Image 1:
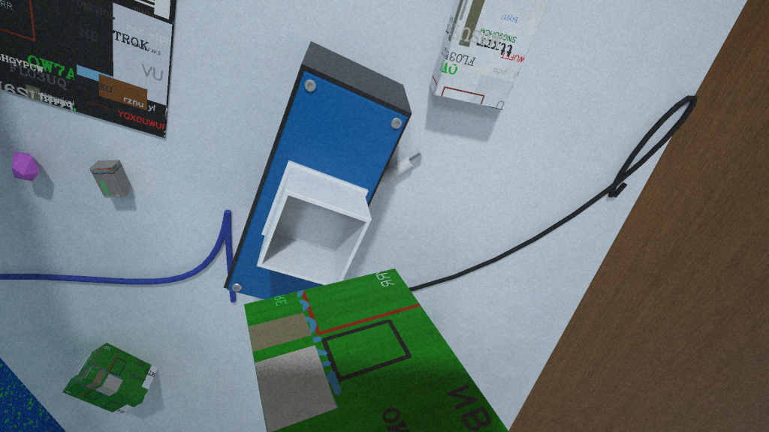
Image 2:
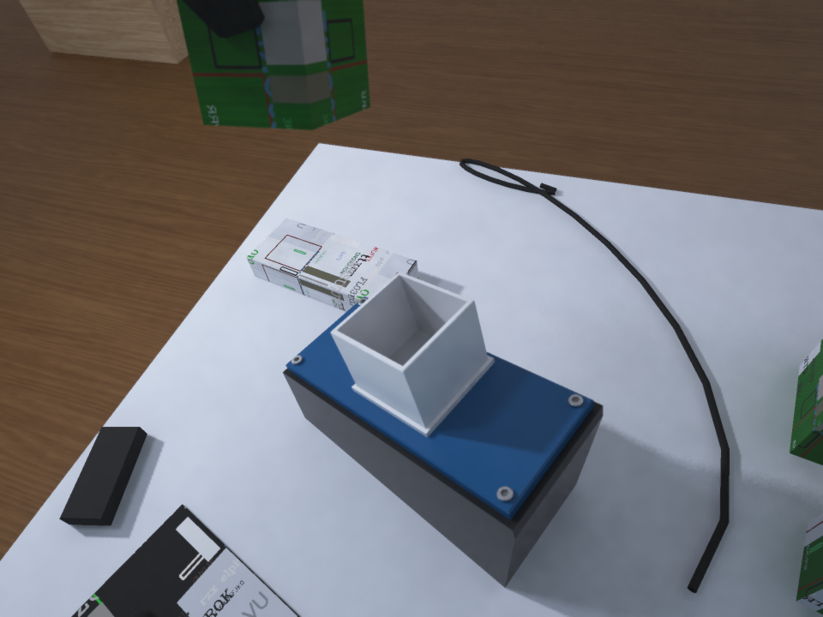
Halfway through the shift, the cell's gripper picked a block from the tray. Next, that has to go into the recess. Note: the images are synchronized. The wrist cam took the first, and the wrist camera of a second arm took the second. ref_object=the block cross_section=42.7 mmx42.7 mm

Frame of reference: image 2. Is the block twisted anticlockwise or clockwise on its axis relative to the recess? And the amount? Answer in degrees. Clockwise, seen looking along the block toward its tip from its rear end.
23 degrees anticlockwise

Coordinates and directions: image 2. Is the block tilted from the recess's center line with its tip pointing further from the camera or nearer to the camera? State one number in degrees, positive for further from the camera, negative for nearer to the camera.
-9

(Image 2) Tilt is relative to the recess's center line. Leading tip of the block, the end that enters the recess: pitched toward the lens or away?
Toward the lens

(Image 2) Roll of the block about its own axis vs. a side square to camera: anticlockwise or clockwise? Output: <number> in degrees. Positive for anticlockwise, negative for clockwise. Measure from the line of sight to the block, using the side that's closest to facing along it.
-34

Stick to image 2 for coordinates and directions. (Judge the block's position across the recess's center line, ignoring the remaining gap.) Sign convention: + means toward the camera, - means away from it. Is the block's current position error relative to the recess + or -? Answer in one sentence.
The error is -.
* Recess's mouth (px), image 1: (313, 243)
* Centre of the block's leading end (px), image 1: (326, 337)
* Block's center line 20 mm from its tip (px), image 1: (347, 393)
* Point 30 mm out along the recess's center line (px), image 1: (313, 273)
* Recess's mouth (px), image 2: (400, 316)
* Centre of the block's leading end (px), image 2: (291, 115)
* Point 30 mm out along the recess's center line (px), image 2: (382, 264)
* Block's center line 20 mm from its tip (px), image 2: (282, 54)
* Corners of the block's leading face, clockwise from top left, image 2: (203, 125), (274, 104), (370, 107), (312, 130)
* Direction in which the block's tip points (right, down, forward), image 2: [0.03, 0.87, 0.50]
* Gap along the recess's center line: 93.9 mm
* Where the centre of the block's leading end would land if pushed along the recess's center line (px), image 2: (369, 305)
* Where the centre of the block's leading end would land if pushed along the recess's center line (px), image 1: (323, 211)

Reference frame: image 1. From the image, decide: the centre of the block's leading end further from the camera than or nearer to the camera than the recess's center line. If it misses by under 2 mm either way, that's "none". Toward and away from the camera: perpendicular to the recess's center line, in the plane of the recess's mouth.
Nearer

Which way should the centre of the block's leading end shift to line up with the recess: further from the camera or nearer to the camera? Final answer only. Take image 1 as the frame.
Further

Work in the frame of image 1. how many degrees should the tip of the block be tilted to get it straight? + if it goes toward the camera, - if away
-7°

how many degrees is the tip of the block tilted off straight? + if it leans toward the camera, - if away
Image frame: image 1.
+7°
